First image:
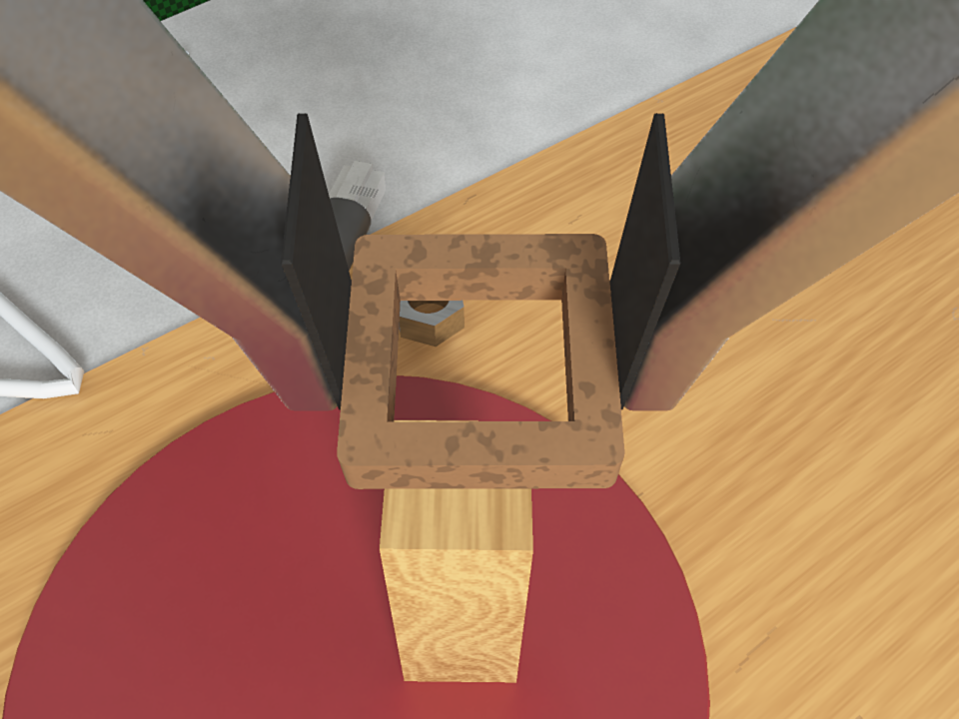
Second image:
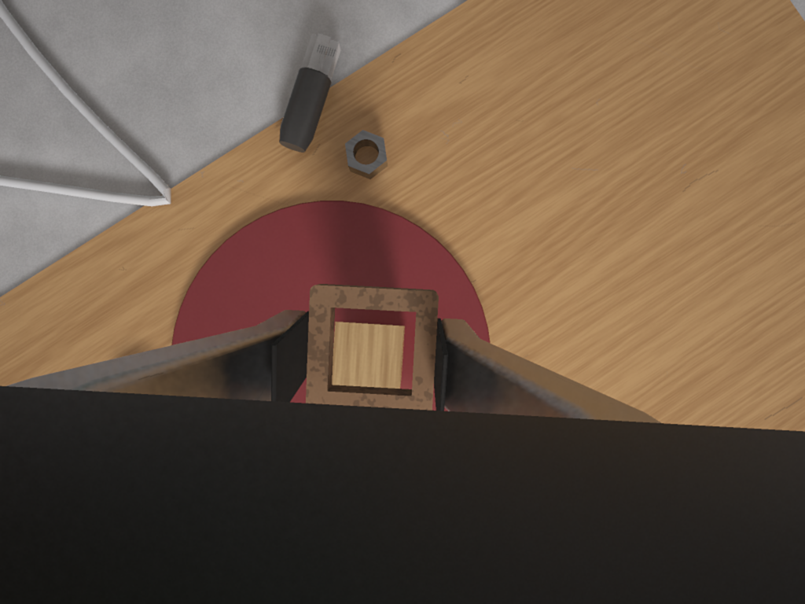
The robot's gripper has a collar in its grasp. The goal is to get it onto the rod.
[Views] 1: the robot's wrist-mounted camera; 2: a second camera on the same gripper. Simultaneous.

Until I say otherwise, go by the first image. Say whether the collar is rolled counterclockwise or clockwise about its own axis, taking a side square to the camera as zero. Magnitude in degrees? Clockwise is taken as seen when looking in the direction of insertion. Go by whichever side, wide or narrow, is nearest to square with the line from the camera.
Clockwise, 1°

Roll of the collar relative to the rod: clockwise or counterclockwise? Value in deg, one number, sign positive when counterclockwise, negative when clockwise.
1

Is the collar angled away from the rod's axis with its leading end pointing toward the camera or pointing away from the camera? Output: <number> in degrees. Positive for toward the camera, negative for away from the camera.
-7

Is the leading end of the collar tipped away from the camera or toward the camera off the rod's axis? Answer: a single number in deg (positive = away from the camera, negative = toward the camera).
7

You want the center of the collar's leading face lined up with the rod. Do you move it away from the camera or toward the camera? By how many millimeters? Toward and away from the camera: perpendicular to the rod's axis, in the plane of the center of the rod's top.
Toward, 4 mm

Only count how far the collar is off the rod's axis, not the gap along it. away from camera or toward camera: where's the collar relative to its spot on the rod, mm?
away from camera, 4 mm
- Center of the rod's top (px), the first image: (458, 482)
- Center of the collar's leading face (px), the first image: (481, 370)
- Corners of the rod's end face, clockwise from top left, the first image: (390, 420), (529, 421), (533, 550), (379, 548)
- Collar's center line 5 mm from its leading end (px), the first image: (480, 350)
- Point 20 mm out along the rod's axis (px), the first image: (456, 403)
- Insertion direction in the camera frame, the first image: [-0.01, 0.60, 0.80]
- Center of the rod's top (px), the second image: (367, 358)
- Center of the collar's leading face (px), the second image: (373, 347)
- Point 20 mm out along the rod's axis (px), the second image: (361, 362)
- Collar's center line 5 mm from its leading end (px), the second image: (372, 350)
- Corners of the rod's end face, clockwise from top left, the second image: (335, 321), (403, 326), (399, 394), (330, 390)
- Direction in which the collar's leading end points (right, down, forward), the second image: [0.02, -0.08, 1.00]
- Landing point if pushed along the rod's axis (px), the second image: (378, 344)
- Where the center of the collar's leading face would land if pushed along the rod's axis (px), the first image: (479, 456)
